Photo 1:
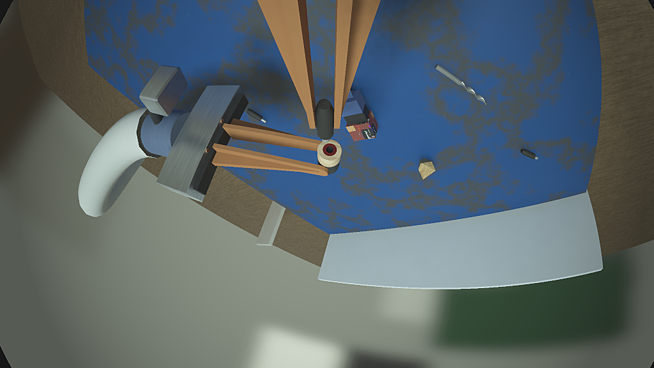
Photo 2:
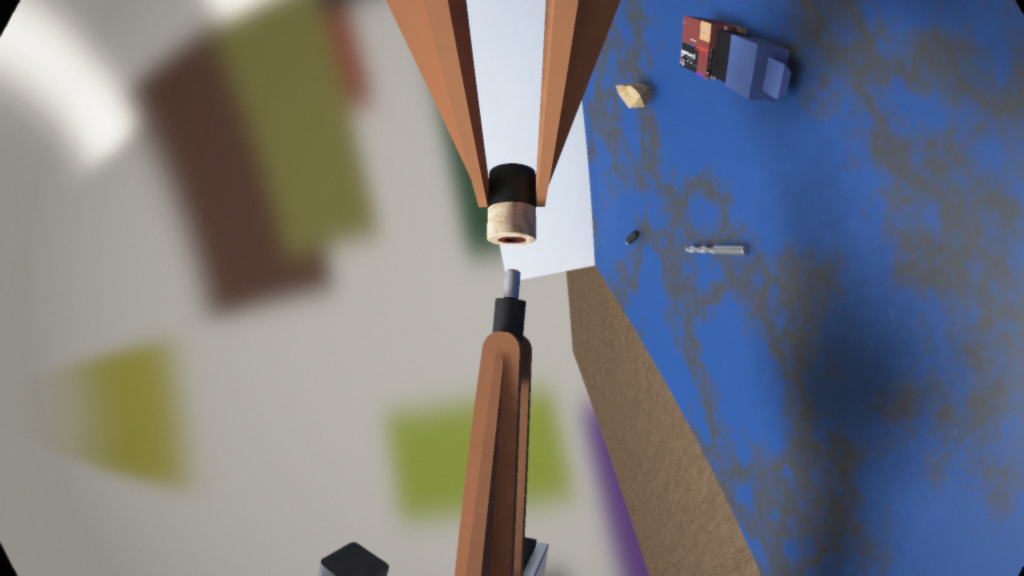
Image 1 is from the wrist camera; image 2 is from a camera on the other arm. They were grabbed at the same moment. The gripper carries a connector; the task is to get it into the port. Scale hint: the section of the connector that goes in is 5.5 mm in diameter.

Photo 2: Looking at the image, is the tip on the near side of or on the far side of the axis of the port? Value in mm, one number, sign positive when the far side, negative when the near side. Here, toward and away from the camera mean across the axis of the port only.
-3.7

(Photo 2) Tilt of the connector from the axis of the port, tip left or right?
right

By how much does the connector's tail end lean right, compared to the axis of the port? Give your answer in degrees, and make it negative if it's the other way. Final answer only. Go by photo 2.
-4.6

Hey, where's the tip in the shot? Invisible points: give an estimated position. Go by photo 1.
(325, 139)

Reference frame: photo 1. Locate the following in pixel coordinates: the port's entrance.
(329, 149)

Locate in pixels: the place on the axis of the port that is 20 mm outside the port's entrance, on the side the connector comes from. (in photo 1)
(331, 136)

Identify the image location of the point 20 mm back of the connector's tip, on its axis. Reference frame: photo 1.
(325, 126)

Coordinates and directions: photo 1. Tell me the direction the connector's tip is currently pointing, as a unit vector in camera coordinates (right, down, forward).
[0.00, 0.25, 0.97]

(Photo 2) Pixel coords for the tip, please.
(513, 270)

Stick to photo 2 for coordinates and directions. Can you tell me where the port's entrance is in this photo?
(511, 240)

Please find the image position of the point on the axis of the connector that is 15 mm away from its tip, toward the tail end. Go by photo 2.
(509, 311)

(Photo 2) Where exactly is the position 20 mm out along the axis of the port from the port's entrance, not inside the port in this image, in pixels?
(511, 292)

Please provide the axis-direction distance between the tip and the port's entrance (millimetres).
12.1

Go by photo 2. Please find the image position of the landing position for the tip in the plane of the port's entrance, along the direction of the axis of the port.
(513, 237)

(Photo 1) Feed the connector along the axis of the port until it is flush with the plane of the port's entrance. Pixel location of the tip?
(325, 147)

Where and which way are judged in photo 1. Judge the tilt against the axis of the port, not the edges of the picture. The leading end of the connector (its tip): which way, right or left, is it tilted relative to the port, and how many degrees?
Right, 2.5°
